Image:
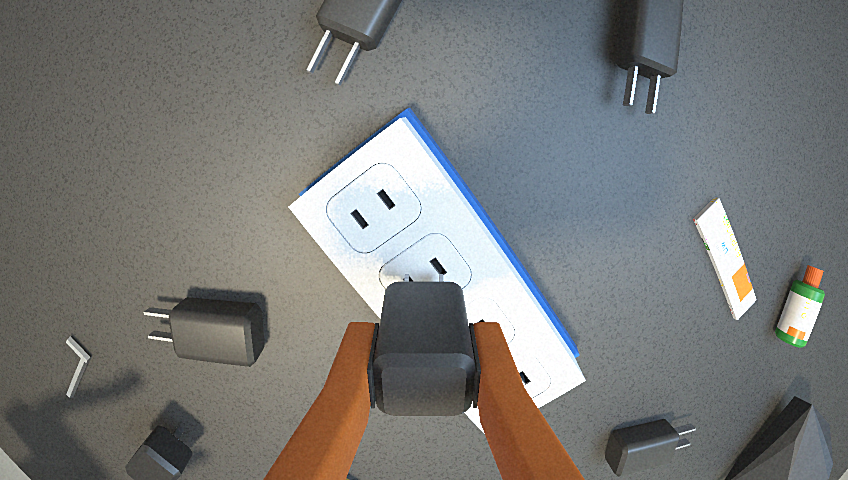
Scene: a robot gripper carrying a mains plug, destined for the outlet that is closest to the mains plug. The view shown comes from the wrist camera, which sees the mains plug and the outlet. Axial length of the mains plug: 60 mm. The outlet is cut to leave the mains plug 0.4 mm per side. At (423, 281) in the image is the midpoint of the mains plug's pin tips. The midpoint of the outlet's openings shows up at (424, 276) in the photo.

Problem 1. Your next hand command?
Swing the mains plug's tail end 2.9° left and 4.6° closer to the camera, pivoting on its tip. Turn it 36.5° counterclockwise, as seen from its tail end. Then push it straight in.
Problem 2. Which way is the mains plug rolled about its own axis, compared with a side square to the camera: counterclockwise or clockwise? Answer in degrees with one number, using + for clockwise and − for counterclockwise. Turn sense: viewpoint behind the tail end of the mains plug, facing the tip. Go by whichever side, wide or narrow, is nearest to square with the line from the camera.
0.0
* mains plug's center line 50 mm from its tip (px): (423, 367)
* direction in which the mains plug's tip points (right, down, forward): [0.00, -0.38, 0.92]
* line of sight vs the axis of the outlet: 22.8°
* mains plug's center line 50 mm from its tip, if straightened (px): (415, 354)
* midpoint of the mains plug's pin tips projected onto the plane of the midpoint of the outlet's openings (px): (424, 276)
